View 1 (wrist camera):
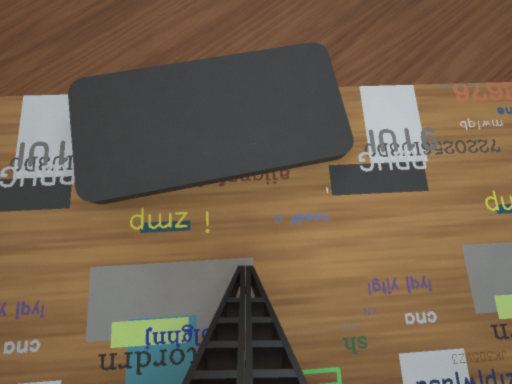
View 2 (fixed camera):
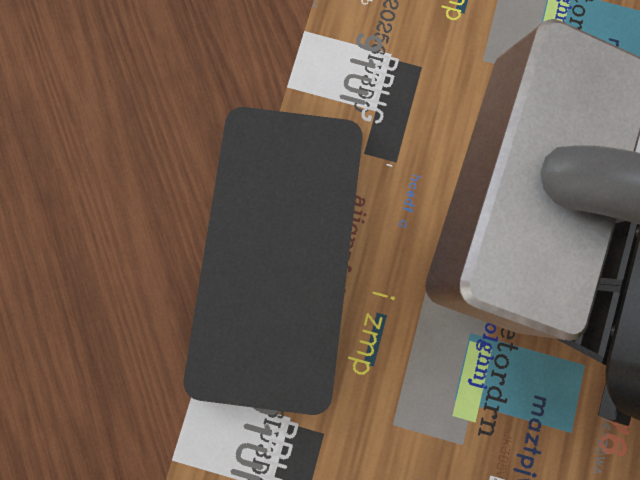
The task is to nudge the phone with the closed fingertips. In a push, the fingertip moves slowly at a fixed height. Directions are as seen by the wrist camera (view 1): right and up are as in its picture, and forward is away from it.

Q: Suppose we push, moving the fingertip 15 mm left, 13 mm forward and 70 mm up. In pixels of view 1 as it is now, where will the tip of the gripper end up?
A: (217, 128)

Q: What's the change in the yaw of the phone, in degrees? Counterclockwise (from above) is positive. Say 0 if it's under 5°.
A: 0
